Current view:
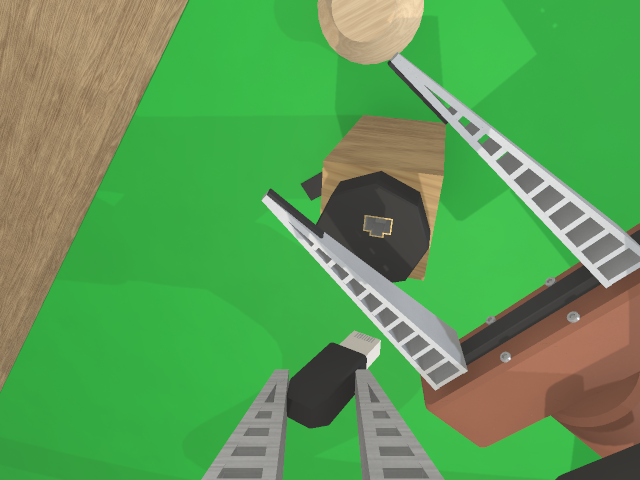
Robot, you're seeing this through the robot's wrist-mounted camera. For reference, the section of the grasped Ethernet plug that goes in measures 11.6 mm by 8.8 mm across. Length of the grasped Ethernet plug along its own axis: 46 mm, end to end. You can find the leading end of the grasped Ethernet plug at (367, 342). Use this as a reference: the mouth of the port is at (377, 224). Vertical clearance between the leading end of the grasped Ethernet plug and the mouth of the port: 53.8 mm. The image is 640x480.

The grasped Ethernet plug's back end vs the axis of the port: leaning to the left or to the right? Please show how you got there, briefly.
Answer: Tip at (367, 342)
30 mm back along its center line: (325, 384)
If it were straight, that would be at (352, 400)
The difference has a component of 29.8 px to the left
At about 3.03 px/mm, that's 29.8 / 3.03 = 9.8 mm
Its back end leans asin(9.8 / 30) = 19° that way, so its tip points to the right
=> Left
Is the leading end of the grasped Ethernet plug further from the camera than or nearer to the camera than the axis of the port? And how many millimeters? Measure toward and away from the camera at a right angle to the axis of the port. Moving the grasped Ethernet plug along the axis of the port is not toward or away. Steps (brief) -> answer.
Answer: Tip at (367, 342), port at (377, 224)
Gap along the axis ≈ 53.8 mm
Pushed straight in, it lands at (384, 272)
Its miss has a component of 43.3 px further from the camera
Scale that way ≈ 1.81 px/mm
Offset = 43.3 / 1.81 = 23.9 mm
=> Further, 23.9 mm
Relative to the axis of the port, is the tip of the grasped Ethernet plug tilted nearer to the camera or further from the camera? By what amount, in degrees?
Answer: Further, 2°
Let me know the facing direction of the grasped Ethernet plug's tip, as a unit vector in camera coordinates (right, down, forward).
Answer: [0.55, -0.30, 0.78]
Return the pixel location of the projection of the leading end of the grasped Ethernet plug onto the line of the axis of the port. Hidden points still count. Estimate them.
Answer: (356, 285)
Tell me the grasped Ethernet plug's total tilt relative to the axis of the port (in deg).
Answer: 19°
